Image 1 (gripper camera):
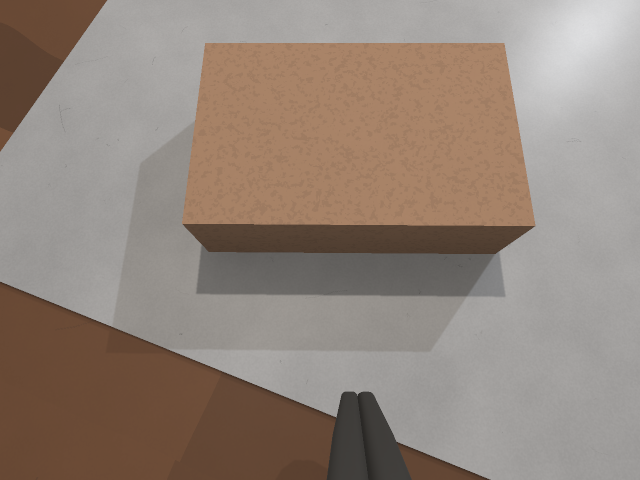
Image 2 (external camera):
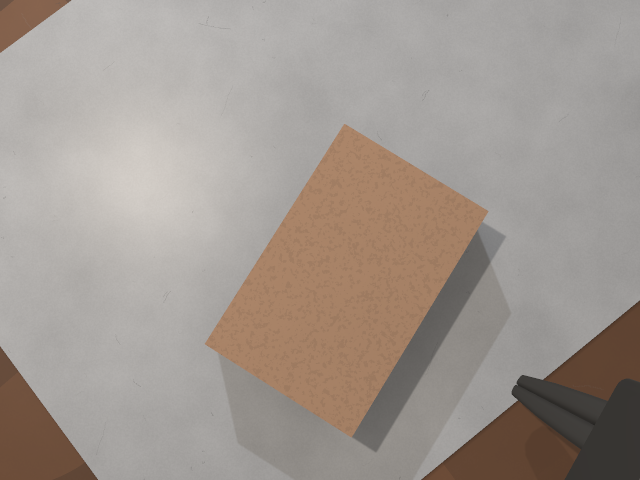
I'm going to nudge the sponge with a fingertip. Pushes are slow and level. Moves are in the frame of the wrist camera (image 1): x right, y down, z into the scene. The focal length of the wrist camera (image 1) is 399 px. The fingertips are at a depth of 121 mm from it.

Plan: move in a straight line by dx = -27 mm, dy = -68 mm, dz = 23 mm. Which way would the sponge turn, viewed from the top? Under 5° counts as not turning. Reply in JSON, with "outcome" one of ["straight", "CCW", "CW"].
{"outcome": "CW"}

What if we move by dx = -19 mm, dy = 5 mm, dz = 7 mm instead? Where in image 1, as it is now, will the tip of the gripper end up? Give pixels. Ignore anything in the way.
(297, 415)

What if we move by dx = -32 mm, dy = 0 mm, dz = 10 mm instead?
(256, 394)
